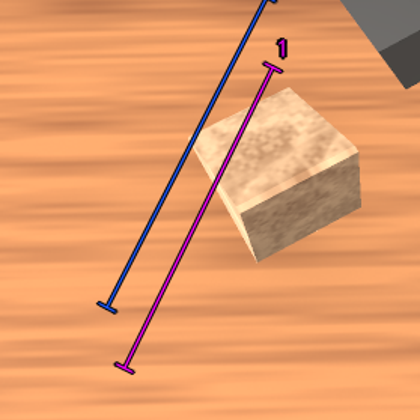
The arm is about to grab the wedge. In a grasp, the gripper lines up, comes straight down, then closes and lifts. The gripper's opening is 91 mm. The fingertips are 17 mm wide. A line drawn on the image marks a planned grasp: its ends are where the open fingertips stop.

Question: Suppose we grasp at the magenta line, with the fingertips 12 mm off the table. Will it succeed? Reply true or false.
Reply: false
